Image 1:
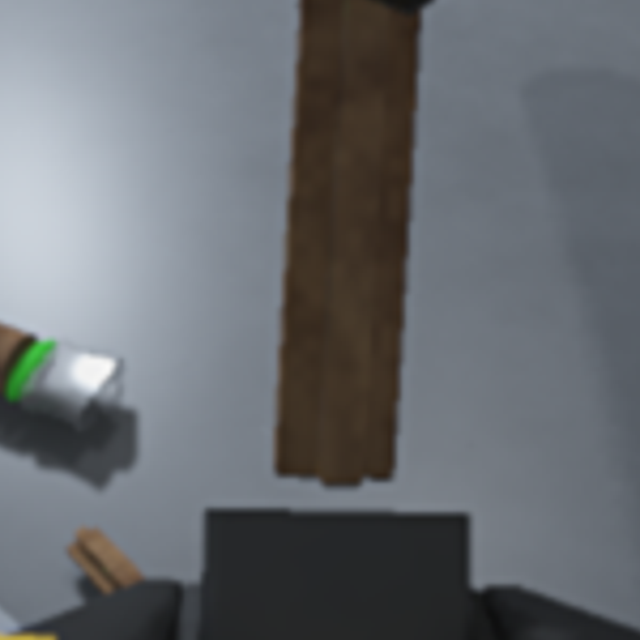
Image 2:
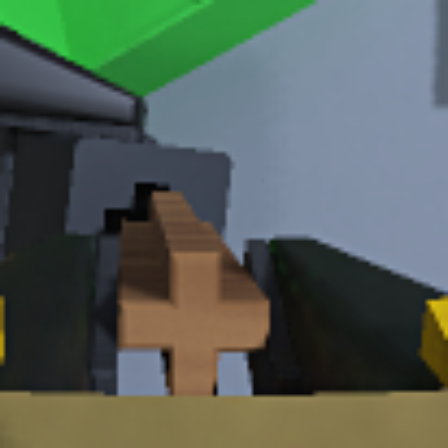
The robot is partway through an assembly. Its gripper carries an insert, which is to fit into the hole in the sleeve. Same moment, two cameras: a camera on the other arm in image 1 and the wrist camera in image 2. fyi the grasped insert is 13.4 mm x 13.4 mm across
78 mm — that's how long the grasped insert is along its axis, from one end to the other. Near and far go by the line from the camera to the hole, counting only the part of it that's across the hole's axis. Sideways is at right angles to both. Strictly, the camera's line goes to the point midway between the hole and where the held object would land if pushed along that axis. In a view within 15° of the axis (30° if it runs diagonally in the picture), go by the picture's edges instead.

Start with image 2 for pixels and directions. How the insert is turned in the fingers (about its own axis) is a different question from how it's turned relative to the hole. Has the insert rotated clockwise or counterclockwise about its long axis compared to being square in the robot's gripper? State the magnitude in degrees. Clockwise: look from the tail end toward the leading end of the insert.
0.0°

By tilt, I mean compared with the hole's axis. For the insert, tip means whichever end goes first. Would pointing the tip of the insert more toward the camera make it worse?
No

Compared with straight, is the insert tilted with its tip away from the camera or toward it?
It's tilted with its tip away from the camera.

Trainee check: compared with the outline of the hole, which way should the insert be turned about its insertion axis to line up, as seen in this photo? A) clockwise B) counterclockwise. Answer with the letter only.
A

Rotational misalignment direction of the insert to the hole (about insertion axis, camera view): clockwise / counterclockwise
counterclockwise

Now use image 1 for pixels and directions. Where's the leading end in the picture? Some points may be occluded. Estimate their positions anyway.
[332, 477]

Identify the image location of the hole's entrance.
[332, 533]

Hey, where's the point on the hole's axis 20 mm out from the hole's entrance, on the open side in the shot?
[334, 362]

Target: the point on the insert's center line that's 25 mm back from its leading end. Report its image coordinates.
[345, 254]

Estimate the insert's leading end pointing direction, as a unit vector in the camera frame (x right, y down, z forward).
[-0.06, 1.00, 0.03]

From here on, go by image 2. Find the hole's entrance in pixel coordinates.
[147, 230]

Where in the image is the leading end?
[164, 235]

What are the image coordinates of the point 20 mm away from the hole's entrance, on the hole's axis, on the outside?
[205, 246]

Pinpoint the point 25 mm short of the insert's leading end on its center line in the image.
[171, 255]

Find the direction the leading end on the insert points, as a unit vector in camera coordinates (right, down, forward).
[-0.07, 0.14, 0.99]

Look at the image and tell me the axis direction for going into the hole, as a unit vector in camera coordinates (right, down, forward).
[-0.45, 0.10, 0.88]

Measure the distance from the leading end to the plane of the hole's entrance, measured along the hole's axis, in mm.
6

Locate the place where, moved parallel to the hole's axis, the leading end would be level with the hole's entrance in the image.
[147, 230]

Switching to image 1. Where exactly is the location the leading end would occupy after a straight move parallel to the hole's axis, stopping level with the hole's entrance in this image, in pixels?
[332, 533]

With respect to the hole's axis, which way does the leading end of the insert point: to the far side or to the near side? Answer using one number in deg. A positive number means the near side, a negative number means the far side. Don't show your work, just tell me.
-23.2

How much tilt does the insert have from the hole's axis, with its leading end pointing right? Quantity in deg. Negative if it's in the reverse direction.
-2.6

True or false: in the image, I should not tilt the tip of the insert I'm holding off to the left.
True
